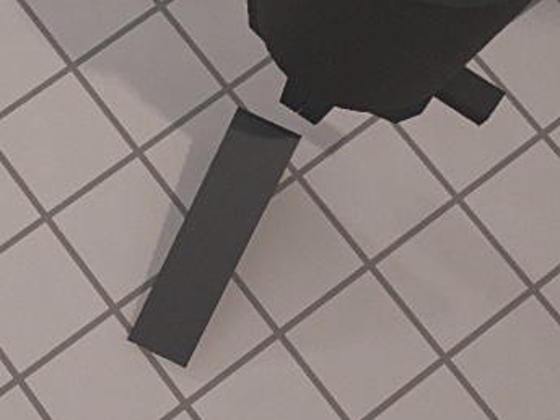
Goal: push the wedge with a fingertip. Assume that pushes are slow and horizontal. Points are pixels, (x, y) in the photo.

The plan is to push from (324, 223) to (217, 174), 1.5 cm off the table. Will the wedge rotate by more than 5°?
Yes.
